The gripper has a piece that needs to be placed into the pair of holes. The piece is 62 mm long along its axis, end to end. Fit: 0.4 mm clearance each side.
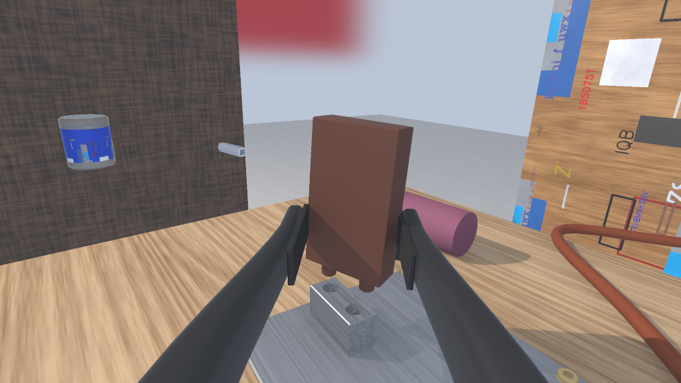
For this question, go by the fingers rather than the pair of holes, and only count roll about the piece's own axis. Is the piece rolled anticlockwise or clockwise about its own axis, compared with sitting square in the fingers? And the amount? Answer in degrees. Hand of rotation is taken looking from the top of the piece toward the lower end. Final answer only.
30 degrees clockwise

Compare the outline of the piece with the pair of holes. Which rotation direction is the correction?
Clockwise

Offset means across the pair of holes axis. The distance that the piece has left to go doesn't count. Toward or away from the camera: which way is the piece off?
Toward the camera

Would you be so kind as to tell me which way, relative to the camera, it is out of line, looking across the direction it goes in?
Toward the camera

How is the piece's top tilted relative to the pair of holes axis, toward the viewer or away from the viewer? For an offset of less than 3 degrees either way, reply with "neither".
neither

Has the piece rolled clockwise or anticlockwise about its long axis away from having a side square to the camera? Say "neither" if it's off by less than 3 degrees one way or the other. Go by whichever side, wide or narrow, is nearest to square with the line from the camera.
Clockwise

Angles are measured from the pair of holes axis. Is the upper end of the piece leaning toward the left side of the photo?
No

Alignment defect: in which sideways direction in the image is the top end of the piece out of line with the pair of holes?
Right

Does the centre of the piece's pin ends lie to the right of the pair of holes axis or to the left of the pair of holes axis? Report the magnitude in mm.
2 mm right
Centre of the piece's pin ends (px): (347, 280)
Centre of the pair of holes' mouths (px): (341, 298)
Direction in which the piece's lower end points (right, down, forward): [-0.08, 0.95, 0.32]
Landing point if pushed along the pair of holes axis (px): (346, 300)
